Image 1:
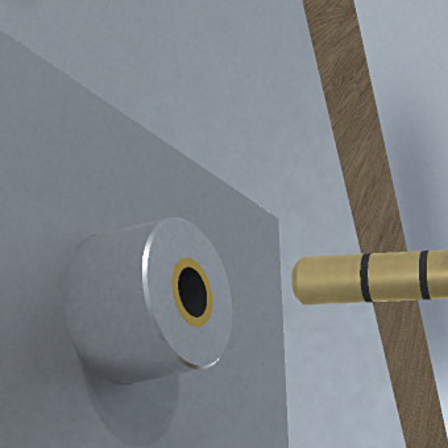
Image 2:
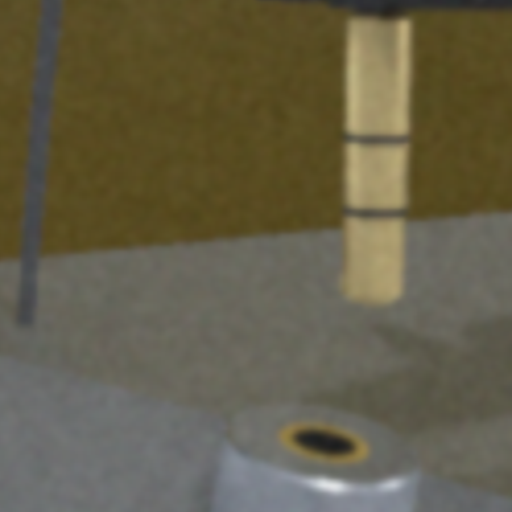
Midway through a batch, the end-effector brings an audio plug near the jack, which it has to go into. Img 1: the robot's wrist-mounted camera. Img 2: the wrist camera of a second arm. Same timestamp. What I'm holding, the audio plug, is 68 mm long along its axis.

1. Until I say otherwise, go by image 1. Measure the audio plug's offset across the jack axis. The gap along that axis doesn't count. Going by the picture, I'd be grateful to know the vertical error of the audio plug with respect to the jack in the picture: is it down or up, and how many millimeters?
Down, 1.5 mm
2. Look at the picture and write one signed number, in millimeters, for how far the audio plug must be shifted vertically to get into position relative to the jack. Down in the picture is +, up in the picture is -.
-1.5 mm
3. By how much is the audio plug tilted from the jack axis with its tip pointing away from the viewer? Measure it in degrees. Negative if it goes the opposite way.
-8
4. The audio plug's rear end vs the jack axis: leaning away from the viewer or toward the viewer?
away
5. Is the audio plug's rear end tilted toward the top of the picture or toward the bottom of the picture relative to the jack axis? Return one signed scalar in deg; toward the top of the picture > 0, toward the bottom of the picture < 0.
-9
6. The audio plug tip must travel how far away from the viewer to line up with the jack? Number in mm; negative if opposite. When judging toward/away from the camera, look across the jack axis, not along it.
2.2
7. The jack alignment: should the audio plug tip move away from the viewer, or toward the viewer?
away
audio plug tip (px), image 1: (296, 281)
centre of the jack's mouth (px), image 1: (192, 292)
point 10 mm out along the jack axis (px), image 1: (260, 277)
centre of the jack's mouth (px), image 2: (324, 442)
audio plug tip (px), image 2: (371, 300)
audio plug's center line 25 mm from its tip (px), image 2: (379, 58)
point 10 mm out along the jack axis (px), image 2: (341, 355)
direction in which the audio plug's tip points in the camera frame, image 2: [-0.02, 0.98, 0.19]
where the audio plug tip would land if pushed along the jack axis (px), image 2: (343, 439)
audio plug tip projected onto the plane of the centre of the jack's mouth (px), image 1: (186, 305)
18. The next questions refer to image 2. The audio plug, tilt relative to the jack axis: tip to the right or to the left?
right
